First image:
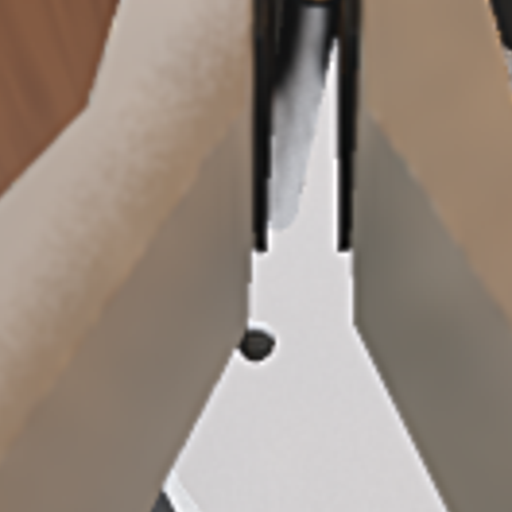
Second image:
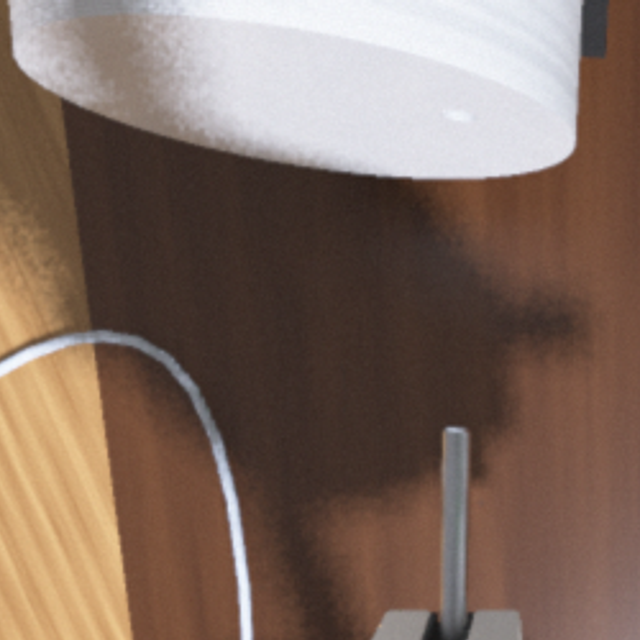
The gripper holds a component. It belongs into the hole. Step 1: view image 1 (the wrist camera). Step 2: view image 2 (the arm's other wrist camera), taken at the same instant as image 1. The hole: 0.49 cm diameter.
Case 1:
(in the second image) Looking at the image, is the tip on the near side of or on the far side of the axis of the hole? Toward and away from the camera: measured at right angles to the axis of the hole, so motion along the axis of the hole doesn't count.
Far side

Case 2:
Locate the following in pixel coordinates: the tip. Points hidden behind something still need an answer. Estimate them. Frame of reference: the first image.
[276, 210]

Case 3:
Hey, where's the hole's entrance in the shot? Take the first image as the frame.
[256, 341]

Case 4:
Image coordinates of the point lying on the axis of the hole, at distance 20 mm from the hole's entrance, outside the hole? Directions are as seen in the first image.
[264, 297]

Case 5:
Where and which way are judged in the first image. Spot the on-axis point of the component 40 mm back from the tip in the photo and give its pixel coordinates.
[306, 41]

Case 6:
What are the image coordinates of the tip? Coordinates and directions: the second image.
[457, 427]

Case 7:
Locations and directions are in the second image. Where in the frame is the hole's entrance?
[459, 116]

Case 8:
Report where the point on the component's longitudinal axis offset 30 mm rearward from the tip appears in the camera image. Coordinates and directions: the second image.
[453, 617]

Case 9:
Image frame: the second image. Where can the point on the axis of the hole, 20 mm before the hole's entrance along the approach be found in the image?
[456, 268]

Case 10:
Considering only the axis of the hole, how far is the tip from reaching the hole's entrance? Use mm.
42.6 mm

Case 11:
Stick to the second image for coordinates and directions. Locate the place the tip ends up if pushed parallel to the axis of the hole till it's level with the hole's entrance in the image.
[463, 121]

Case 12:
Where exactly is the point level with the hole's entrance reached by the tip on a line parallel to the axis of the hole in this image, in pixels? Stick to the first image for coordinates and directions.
[256, 320]

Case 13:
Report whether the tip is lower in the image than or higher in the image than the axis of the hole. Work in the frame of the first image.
Higher

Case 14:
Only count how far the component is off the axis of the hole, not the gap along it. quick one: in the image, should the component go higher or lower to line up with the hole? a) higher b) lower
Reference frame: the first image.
b
